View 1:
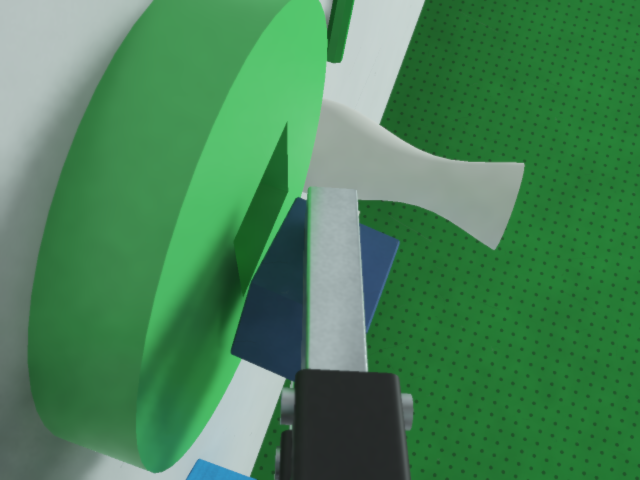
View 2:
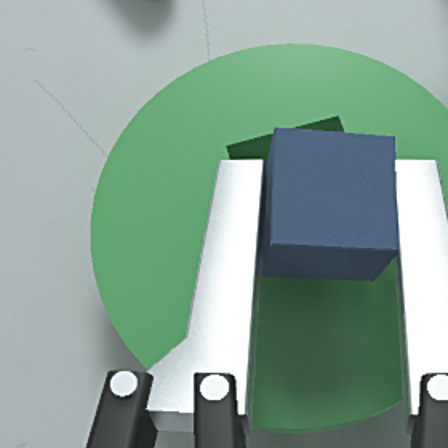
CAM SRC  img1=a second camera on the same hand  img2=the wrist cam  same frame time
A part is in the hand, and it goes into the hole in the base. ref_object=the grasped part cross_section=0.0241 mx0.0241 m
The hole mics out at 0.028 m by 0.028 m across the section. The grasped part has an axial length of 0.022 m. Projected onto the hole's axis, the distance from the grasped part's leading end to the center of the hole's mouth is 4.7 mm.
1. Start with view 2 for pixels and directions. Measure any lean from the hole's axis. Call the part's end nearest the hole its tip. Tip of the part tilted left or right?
Left
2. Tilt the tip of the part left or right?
Right
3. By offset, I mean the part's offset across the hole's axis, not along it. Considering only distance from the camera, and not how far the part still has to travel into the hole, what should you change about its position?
Move it farther from the camera
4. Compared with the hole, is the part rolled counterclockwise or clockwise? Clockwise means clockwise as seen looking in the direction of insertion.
Clockwise
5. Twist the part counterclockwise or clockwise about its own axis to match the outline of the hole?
Counterclockwise
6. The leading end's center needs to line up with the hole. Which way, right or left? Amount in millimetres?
4.6 mm left
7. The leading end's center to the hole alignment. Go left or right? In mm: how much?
4.6 mm left
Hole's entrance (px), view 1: (264,213)
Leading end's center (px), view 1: (262,275)
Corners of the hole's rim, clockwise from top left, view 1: (287,120), (288,191), (243,298), (233,241)
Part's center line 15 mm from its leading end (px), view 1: (332,305)
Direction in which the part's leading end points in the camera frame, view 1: [-0.92, -0.40, 0.03]
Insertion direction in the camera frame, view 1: [-0.94, -0.31, 0.11]
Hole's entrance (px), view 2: (300,182)
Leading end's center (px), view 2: (318,225)
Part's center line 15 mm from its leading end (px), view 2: (329,201)
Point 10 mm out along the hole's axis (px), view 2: (300,164)
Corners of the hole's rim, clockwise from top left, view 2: (225,145), (338,115), (377,220), (258,254)
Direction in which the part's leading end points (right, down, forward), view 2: [-0.16, 0.41, 0.90]
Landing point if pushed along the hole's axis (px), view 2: (317,233)
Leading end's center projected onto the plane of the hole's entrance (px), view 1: (240,267)
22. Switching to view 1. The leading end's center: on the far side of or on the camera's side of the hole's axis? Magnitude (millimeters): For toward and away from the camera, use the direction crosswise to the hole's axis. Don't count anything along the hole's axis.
5.0 mm to the camera's side
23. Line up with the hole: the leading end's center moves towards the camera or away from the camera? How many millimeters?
5.0 mm away
